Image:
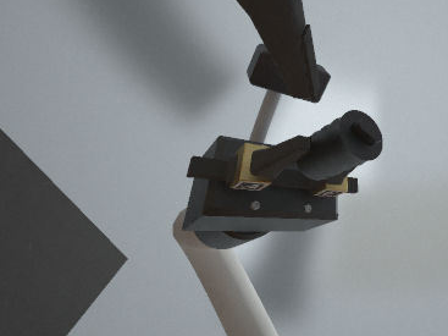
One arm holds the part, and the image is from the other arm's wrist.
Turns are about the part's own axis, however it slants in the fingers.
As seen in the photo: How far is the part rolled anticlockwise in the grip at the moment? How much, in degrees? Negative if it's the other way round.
-26
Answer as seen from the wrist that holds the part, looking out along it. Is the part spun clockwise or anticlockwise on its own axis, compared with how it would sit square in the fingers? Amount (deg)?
Anticlockwise, 26°
